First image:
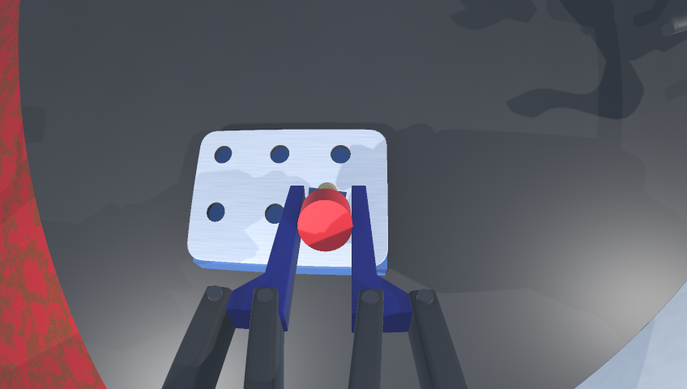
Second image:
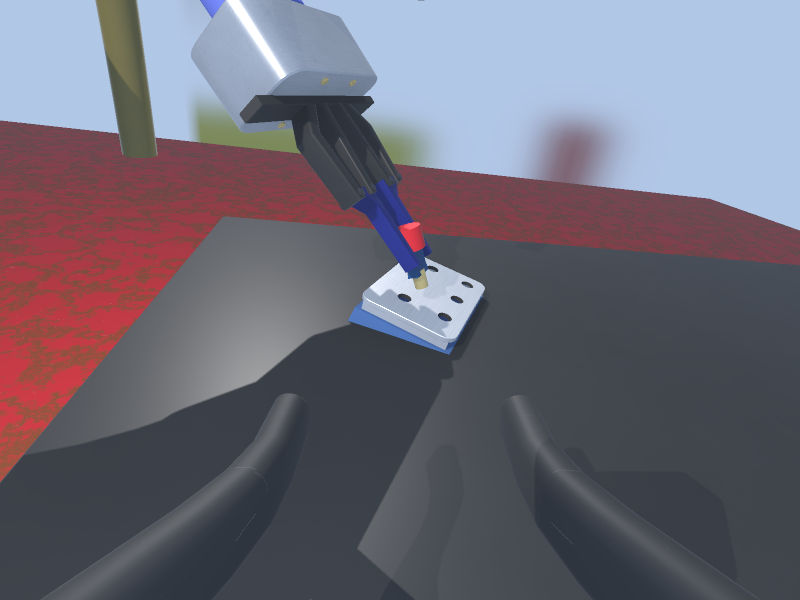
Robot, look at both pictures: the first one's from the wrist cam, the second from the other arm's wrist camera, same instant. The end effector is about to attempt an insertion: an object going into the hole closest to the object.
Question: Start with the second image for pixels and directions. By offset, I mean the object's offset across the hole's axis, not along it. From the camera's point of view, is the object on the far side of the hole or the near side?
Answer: The far side
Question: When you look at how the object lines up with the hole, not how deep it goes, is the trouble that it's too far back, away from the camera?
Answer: Yes
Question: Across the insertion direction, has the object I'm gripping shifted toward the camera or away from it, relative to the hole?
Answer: It has shifted away from the camera.
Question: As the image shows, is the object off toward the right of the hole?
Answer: Yes
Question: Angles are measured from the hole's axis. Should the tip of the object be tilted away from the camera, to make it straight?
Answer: Yes
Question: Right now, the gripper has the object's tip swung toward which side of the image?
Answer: Right
